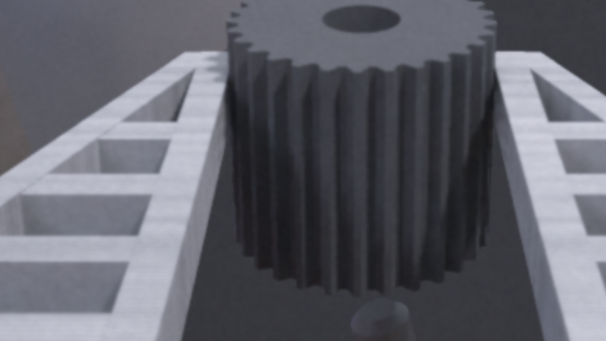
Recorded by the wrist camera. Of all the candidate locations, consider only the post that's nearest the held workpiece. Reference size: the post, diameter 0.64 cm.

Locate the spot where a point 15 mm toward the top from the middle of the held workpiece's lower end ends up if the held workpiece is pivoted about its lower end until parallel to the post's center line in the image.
(327, 96)
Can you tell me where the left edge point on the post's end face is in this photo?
(359, 314)
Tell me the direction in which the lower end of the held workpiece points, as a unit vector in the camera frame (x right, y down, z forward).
[0.00, 0.94, 0.33]
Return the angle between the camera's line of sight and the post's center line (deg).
57
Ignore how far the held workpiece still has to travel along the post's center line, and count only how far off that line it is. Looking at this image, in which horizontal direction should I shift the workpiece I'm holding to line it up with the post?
To the left.
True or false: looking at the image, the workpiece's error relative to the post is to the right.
True
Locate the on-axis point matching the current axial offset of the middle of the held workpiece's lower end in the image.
(355, 226)
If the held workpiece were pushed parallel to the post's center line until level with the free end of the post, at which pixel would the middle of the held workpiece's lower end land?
(383, 308)
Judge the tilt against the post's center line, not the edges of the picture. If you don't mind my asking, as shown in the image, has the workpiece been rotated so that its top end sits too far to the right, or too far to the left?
Its top end sits 13° too far to the right.
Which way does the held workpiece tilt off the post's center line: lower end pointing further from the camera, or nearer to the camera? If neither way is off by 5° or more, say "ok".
ok
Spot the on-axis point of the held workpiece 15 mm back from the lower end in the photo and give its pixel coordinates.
(361, 93)
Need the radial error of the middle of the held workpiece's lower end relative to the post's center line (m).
0.0007
